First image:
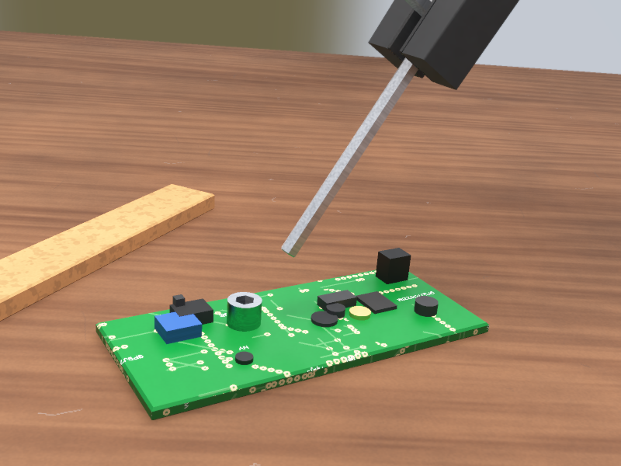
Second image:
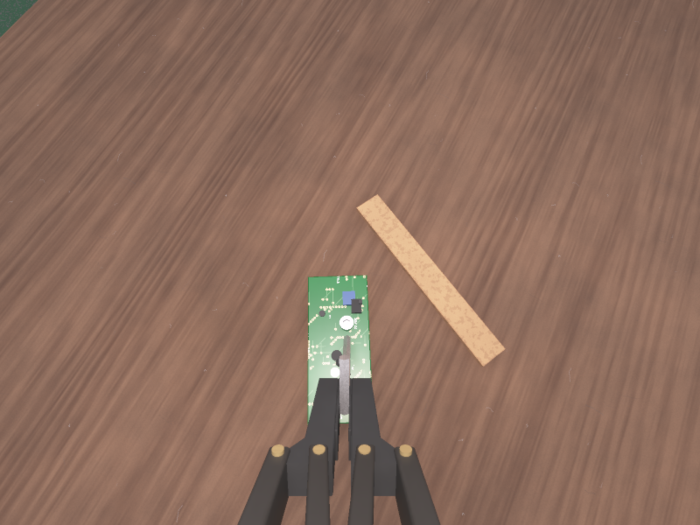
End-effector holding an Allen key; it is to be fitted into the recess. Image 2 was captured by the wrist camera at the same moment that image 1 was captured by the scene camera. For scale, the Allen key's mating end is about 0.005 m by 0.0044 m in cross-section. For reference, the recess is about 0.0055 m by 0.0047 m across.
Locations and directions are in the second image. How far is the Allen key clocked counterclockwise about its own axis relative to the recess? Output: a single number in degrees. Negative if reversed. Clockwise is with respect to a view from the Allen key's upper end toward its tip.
-2
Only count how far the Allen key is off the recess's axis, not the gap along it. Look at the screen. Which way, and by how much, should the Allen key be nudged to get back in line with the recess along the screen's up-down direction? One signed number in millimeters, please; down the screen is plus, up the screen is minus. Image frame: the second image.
-12 mm
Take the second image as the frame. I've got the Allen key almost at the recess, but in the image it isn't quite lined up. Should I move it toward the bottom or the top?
top
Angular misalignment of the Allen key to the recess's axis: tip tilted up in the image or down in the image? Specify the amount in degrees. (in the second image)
Up, 34°
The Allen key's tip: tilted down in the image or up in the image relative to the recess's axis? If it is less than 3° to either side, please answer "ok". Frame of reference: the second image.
Up
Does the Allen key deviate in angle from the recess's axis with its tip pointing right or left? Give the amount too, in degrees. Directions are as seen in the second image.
0°
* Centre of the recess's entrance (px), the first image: x=244, y=299
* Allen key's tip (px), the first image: x=287, y=253
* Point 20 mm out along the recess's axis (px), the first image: x=248, y=230
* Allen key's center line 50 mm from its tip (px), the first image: x=389, y=97
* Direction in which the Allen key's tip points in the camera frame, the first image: [-0.55, 0.83, 0.05]
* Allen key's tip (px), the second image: x=347, y=338
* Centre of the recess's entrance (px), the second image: x=346, y=322
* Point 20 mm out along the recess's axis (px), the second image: x=346, y=316
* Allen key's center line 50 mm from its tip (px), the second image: x=345, y=379
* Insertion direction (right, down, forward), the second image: [0.00, 0.31, 0.95]
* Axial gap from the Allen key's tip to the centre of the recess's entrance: 12 mm
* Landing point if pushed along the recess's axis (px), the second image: x=347, y=340
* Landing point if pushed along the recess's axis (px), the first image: x=284, y=291
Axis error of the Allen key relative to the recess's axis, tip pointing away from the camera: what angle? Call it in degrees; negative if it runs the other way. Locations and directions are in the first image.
-17
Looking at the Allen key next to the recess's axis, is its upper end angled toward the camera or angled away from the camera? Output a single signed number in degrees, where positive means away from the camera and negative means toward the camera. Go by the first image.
17
